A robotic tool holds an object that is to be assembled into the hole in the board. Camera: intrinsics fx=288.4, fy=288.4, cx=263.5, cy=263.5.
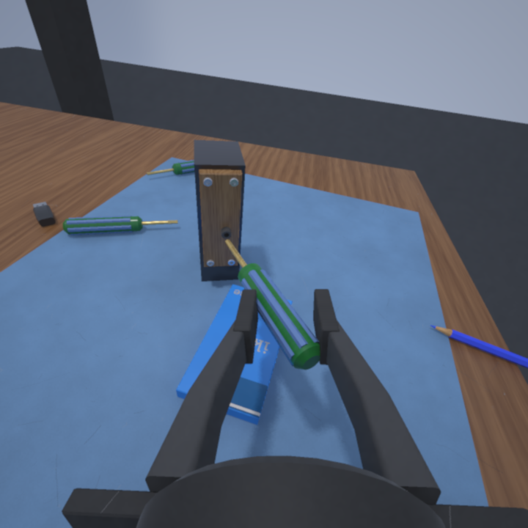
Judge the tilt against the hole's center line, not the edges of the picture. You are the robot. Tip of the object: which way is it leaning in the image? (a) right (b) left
b
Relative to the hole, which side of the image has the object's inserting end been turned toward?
Left
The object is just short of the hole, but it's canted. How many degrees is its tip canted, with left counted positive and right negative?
+16°
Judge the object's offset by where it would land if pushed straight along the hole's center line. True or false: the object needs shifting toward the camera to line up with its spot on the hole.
False
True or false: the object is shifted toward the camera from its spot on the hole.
True
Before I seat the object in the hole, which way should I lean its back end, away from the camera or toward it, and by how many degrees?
Away from the camera, by 3 degrees.
